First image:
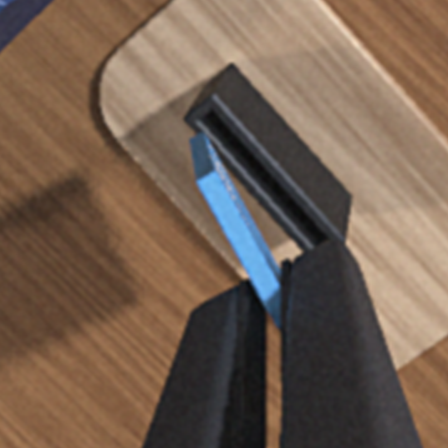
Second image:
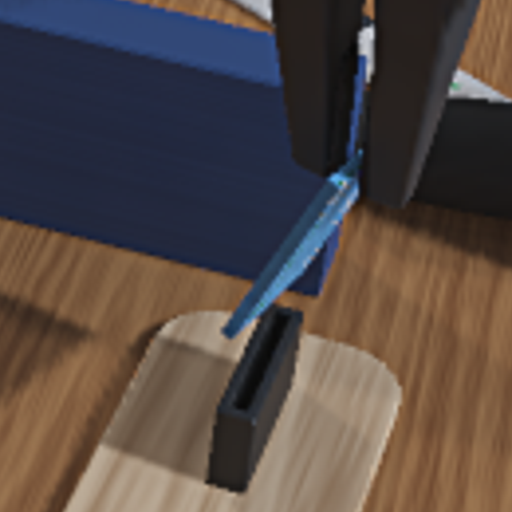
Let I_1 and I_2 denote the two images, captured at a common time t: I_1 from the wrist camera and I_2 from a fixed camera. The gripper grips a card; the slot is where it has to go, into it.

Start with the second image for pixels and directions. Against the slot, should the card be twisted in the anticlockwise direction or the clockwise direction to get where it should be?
anticlockwise
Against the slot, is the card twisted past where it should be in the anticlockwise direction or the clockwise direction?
clockwise
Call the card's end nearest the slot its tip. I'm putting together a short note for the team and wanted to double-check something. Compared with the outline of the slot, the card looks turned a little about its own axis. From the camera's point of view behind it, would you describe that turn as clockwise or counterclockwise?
Clockwise
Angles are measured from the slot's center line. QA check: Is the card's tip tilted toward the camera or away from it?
The tip is tilted 2° away from the camera.
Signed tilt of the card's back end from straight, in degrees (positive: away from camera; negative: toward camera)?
-2°
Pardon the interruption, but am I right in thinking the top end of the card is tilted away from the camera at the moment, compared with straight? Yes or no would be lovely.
No
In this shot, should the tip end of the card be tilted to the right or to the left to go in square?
It should be tilted to the right.
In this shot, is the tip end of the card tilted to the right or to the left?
It's tilted to the left.
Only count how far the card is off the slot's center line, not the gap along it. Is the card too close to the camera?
No.
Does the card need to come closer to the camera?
Yes.
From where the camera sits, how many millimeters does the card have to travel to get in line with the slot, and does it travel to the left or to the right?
1 mm, to the right
